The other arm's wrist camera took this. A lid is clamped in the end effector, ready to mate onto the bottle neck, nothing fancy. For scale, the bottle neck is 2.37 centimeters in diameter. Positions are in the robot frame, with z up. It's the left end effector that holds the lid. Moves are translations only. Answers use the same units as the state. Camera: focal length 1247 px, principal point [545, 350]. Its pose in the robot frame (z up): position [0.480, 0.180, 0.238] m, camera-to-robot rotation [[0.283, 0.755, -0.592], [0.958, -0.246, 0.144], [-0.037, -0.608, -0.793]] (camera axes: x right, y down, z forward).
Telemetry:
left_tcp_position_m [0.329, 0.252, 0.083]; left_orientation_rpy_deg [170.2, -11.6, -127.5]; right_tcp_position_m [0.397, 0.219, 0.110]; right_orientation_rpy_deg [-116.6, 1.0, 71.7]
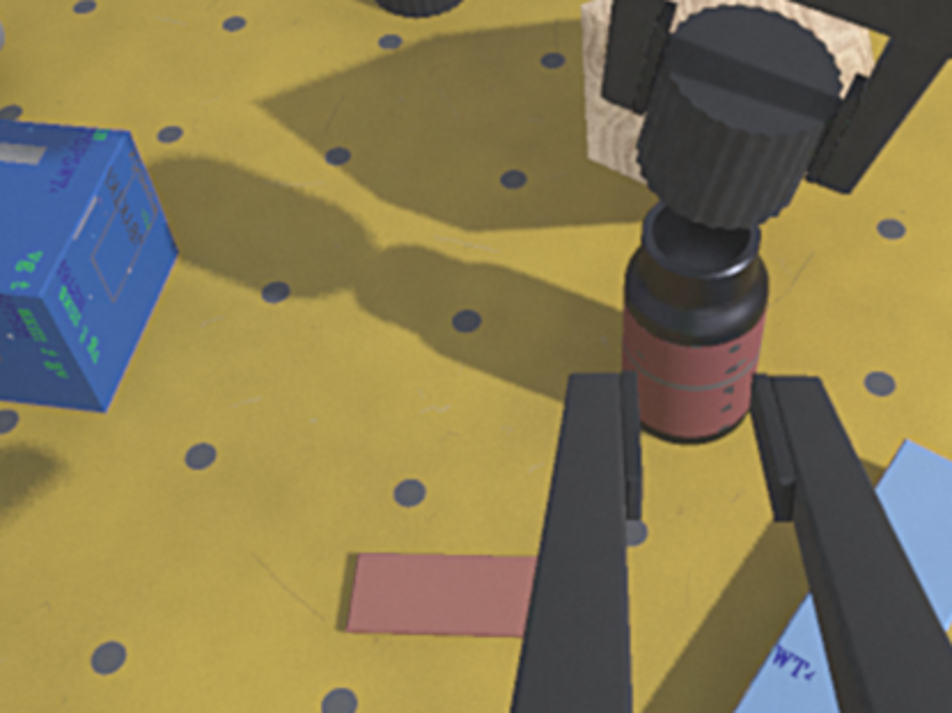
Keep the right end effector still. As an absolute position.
[0.397, 0.219, 0.110]

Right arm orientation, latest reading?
[-116.6, 1.0, 71.7]

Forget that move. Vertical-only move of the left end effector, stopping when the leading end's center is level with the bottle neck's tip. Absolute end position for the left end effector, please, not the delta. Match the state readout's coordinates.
[0.329, 0.252, 0.062]
